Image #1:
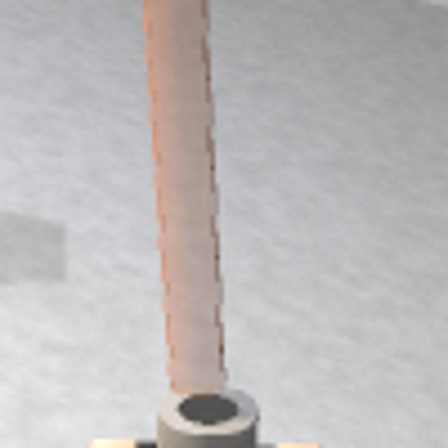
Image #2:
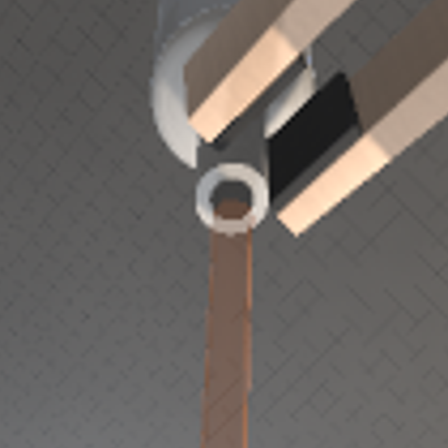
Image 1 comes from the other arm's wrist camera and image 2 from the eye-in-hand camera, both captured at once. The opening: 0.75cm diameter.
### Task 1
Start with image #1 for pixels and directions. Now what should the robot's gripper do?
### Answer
Swing the held straw's tail end 5° right and 6° towards the camera, pivoting on its leading end. Move the held straw 1 mm right and 1 mm towards the camera. Then slide it straight in.
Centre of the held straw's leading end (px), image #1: (197,385)
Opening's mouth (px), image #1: (208,409)
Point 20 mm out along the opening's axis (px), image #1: (213,255)
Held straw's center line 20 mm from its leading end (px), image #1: (188,222)
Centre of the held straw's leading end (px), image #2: (232,217)
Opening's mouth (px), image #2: (232,199)
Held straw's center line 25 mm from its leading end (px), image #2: (228,318)
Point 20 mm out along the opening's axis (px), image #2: (231,264)
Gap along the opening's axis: 3 mm
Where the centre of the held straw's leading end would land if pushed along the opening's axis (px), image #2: (232,209)
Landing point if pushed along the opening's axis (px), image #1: (197,404)
